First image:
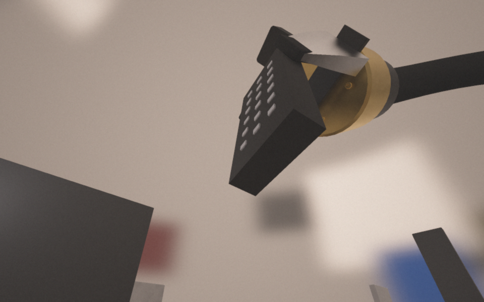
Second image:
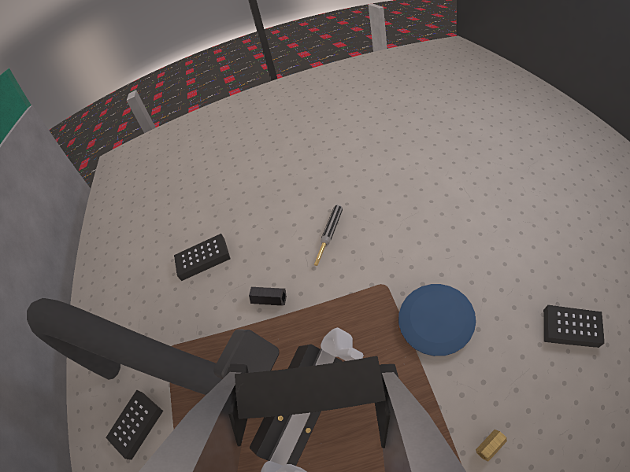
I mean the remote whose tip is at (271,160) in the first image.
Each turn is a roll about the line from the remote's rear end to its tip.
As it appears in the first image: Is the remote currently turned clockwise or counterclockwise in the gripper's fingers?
Clockwise
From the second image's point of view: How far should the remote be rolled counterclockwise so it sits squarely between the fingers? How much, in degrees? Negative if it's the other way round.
-8
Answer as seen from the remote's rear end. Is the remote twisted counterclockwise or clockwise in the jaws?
Counterclockwise
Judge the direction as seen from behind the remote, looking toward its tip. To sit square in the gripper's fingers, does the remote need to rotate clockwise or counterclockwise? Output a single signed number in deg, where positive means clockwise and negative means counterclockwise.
8
